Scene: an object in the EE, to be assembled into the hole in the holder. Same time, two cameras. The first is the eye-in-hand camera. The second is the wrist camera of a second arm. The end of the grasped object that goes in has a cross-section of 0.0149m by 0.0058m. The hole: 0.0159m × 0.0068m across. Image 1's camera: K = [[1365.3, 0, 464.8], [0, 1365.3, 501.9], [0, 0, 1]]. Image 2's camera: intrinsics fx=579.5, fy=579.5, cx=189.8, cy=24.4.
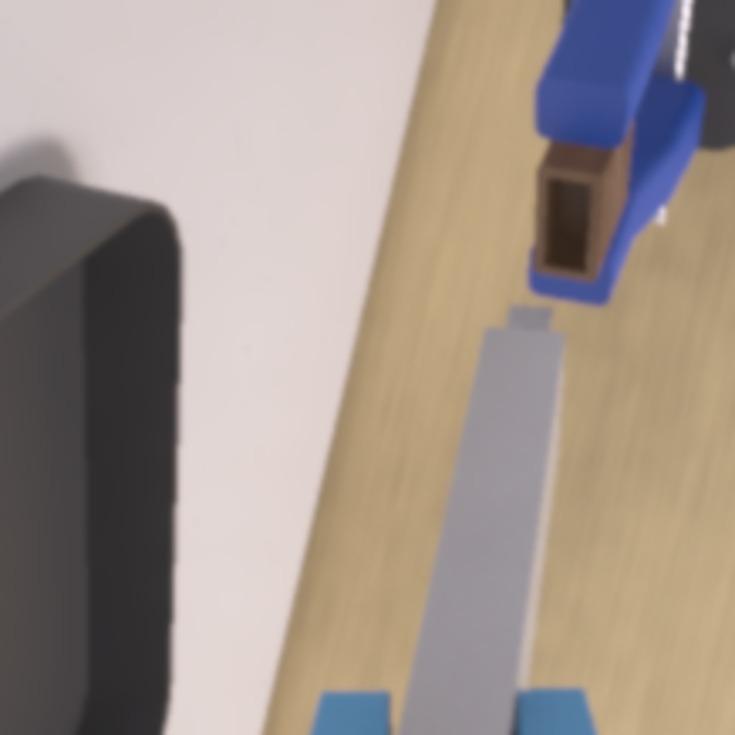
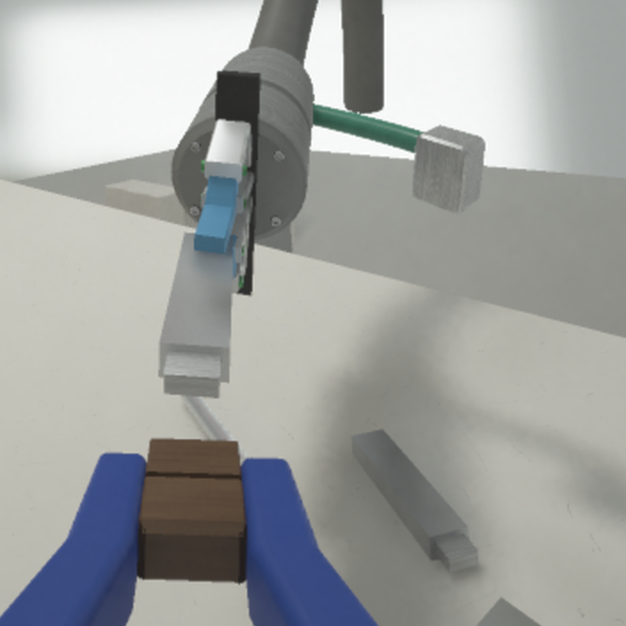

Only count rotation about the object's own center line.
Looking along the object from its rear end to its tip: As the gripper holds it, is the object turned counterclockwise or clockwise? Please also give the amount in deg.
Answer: 0°
